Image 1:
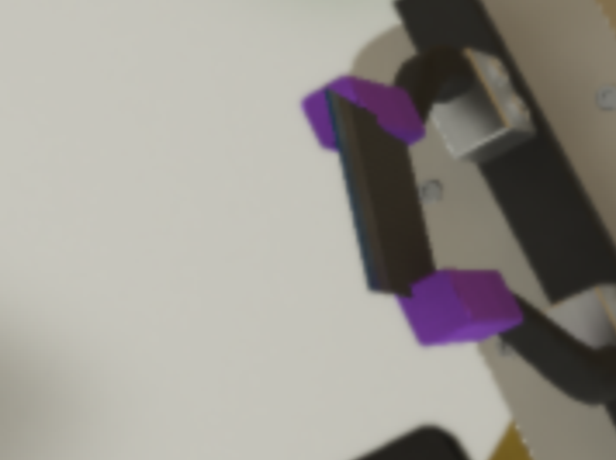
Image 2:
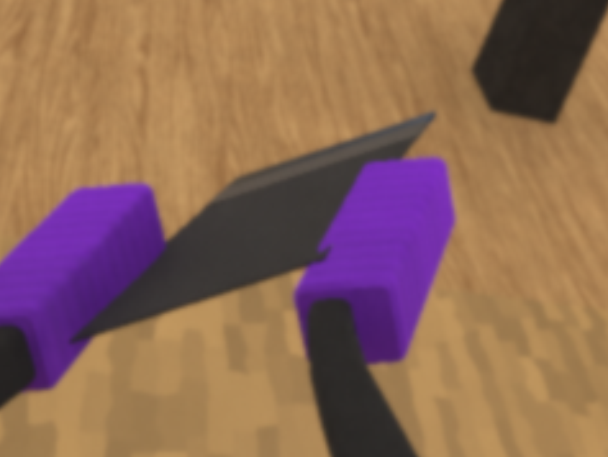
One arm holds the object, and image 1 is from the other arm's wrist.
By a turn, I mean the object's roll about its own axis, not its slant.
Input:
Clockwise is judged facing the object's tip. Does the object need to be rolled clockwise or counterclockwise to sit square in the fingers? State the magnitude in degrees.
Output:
counterclockwise, 14°
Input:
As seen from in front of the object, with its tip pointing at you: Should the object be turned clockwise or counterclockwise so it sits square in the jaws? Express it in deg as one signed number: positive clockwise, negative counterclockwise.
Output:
-14
